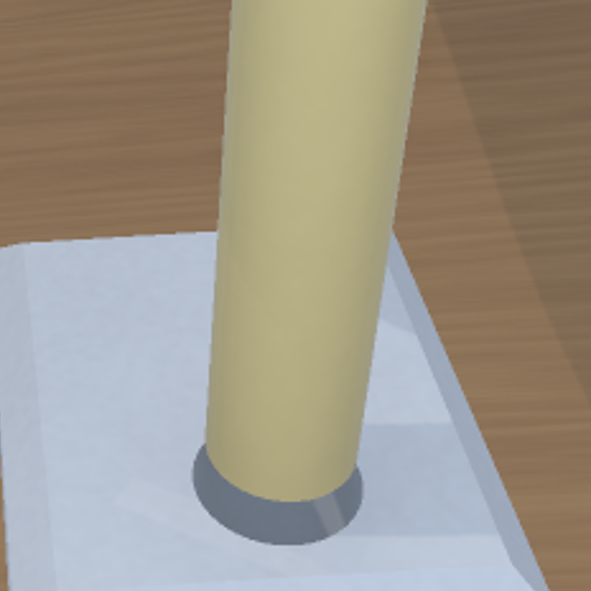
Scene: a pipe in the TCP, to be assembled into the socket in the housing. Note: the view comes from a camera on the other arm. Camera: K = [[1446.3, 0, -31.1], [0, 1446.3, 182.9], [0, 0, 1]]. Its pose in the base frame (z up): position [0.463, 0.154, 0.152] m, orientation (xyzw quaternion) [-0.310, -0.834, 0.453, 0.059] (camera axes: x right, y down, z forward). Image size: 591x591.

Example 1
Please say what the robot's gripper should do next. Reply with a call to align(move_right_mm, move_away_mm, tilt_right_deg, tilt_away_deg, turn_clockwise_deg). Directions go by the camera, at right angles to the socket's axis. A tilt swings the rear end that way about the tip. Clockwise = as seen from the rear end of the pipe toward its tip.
align(0.0, 0.0, 0, 0, 0)
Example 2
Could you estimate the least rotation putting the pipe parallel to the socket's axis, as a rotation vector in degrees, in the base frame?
[0, 0, 0]
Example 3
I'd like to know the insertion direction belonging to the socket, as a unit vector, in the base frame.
[0.11, -0.07, -0.99]
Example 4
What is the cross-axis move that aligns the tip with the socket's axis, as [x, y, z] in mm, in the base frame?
[0.0, 0.0, 0.0]
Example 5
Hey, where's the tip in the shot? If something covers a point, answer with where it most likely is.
(280, 444)
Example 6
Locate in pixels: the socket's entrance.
(277, 479)
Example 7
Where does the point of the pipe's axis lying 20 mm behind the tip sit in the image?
(317, 93)
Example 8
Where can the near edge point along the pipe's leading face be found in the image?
(274, 500)
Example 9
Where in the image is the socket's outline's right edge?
(363, 491)
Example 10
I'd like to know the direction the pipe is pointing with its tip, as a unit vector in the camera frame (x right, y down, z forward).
[0.05, 0.80, 0.59]
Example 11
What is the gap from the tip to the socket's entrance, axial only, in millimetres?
2.5 mm
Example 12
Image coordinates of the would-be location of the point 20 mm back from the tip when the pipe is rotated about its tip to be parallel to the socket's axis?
(317, 93)
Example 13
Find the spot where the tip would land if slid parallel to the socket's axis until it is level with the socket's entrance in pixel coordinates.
(277, 479)
